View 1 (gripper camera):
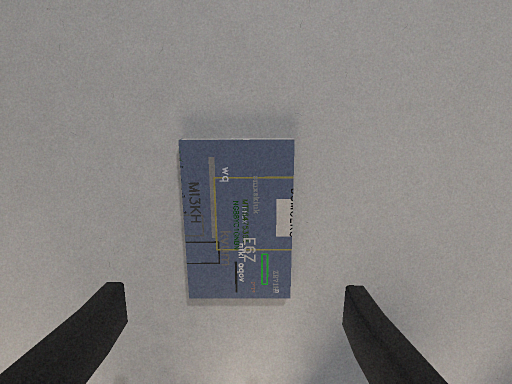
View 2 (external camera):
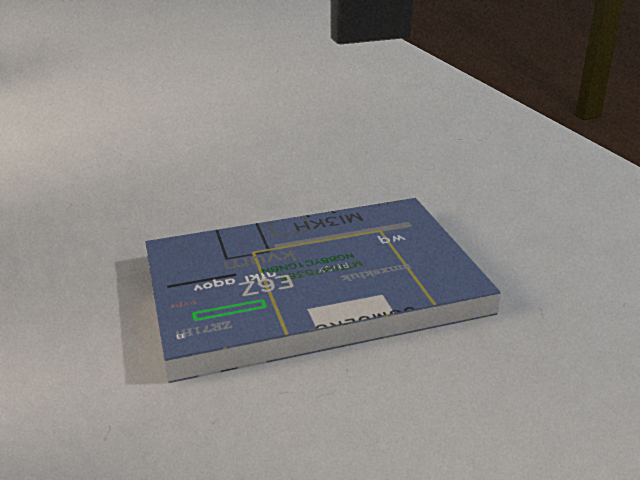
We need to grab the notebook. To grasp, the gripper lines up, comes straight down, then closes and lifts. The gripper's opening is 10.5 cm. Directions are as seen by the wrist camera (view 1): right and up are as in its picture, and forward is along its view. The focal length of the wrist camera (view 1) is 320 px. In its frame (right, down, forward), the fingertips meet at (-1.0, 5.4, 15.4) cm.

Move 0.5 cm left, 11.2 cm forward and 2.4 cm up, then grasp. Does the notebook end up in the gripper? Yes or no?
No

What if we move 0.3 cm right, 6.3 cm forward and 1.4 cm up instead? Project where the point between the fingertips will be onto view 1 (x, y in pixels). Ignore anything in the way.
(245, 251)

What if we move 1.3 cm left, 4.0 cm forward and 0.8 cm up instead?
(217, 267)

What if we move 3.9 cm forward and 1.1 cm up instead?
(239, 264)

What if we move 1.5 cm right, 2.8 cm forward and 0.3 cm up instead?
(264, 281)

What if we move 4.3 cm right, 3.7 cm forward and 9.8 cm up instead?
(311, 119)

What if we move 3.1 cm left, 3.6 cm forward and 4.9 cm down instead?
(186, 365)

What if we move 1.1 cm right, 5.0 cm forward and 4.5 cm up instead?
(256, 206)

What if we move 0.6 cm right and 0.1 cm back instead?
(247, 305)
